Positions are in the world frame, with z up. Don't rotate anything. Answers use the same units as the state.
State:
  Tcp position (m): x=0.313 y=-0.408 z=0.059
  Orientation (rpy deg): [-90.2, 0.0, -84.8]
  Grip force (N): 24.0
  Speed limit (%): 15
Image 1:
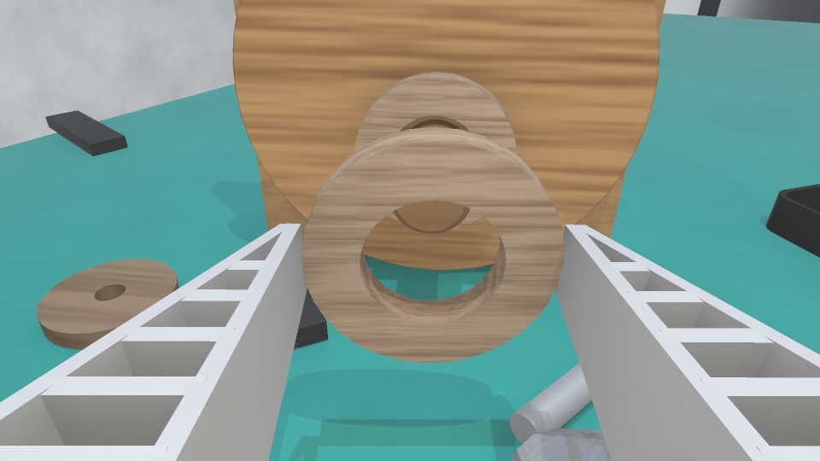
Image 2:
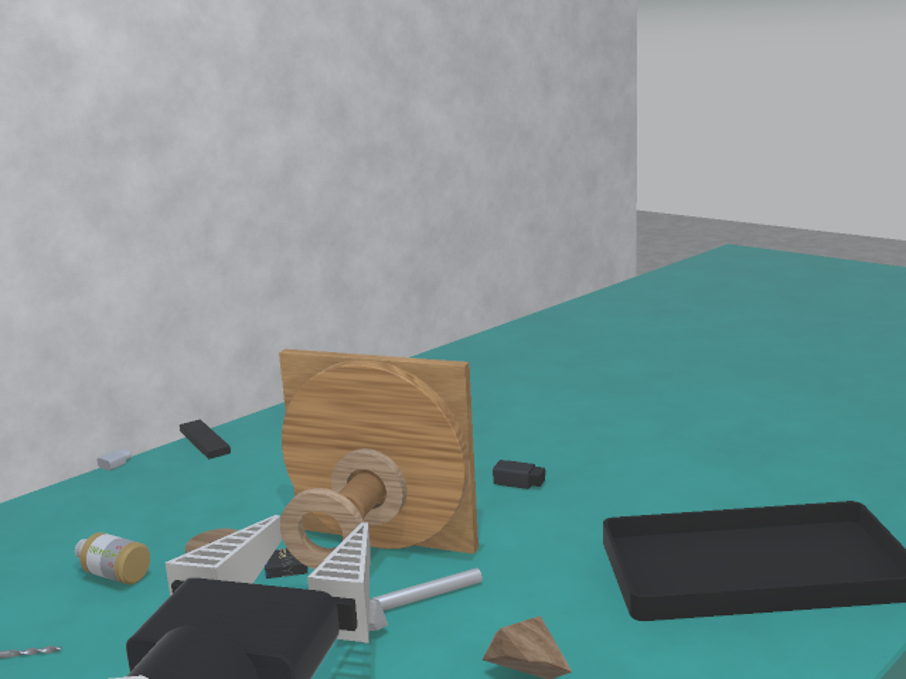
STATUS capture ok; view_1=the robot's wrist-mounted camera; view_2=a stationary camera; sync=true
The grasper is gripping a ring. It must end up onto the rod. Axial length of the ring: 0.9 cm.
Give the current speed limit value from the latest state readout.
15%

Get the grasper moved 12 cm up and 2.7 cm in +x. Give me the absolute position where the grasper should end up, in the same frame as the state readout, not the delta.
x=0.340 y=-0.408 z=0.179
